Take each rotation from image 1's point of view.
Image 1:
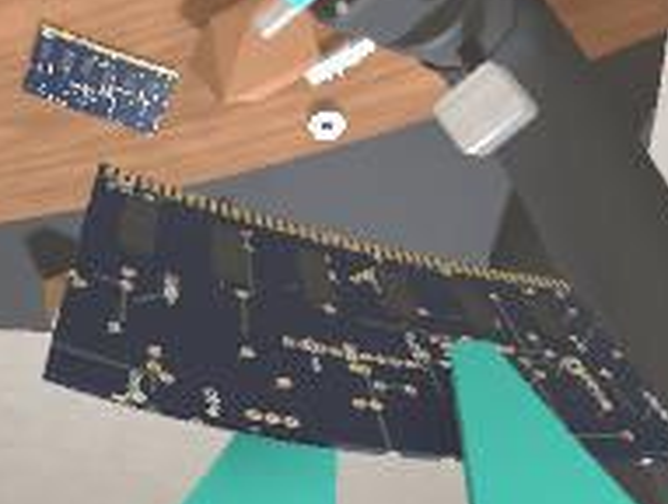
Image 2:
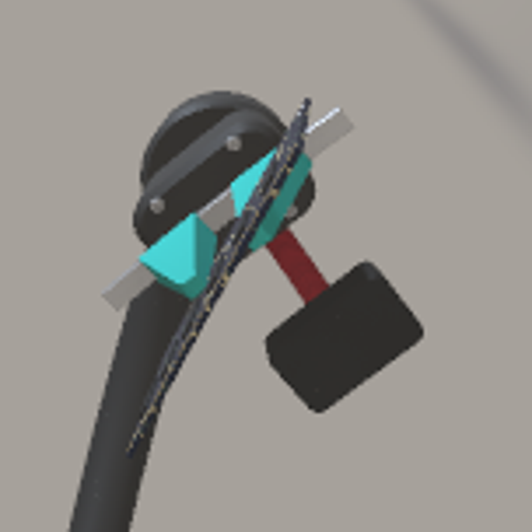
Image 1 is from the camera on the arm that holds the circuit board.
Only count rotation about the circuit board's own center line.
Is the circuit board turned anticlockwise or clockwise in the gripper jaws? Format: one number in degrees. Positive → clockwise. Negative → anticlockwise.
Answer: +24
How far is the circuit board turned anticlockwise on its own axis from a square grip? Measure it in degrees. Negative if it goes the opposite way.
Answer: -24
